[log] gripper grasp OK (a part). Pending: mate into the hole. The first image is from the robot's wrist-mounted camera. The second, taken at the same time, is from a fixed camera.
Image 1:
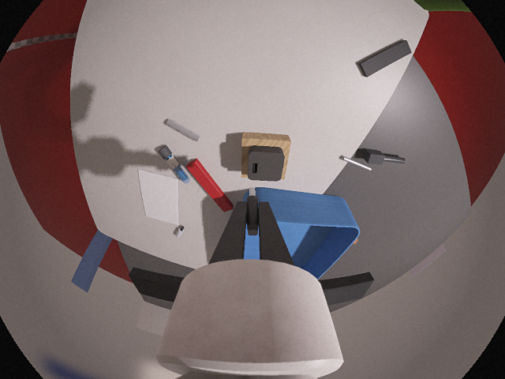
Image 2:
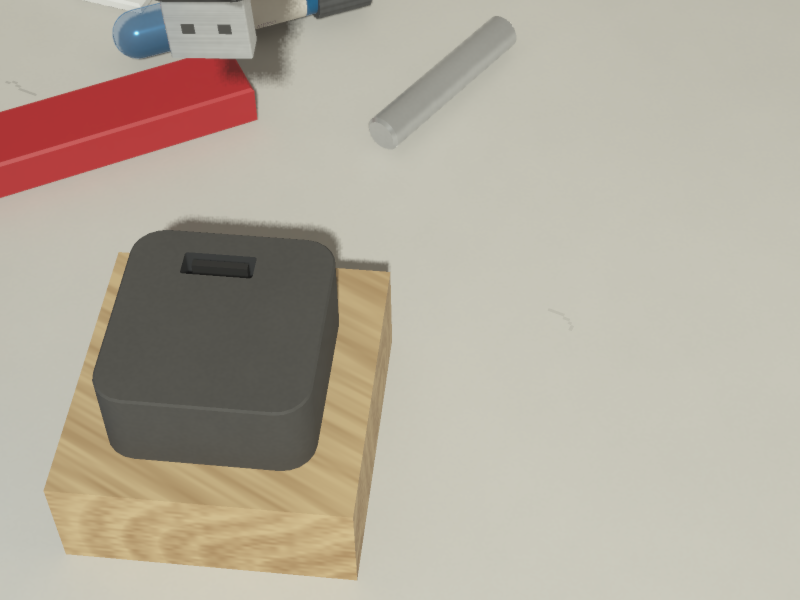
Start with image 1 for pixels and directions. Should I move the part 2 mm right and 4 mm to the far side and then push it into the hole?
Not yet. Swing the part's back end 2° to the near side, pivoting on its tip. Twist it 2° clockwise, as seen from its back end. Then make that move, and push it straight in.
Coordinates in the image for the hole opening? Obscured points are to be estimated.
(254, 168)
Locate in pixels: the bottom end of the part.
(252, 192)
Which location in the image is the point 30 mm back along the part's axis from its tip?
(252, 220)
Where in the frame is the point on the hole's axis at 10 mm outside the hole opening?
(254, 173)
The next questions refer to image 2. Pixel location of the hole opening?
(218, 265)
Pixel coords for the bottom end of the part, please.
(214, 49)
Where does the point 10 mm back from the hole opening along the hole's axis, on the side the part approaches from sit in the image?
(211, 224)
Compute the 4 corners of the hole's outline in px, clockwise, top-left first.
(185, 251), (257, 257), (252, 278), (179, 273)
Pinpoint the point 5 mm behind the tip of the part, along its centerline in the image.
(209, 22)
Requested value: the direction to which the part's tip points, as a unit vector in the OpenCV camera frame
[0.05, 0.62, 0.78]
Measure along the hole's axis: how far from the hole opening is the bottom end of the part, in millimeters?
45 mm
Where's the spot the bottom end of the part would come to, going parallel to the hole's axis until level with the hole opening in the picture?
(243, 255)
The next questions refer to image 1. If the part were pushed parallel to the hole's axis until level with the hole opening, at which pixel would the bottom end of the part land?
(252, 165)
